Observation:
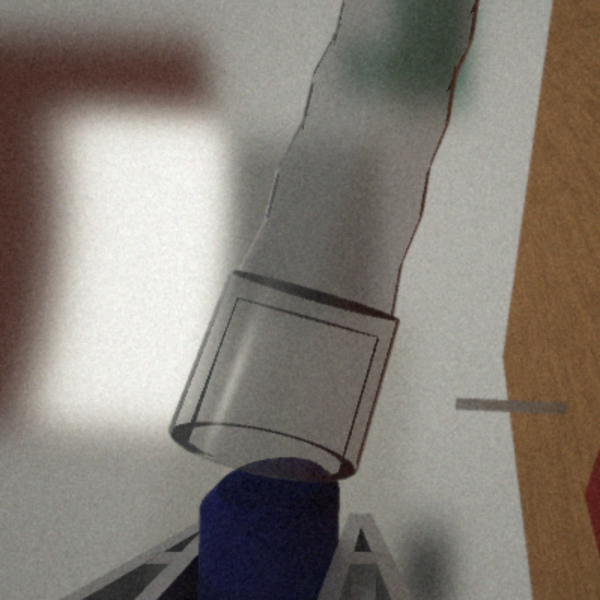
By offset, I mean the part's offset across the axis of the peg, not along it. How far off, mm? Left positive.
1 mm

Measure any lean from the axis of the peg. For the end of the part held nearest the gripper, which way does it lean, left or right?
right

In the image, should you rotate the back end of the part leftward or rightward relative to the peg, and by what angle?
Leftward, 18°

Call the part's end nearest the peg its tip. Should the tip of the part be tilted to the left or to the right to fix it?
The tip should be tilted to the right.

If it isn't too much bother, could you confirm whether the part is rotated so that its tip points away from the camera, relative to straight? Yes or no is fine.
No

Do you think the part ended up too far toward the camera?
Yes
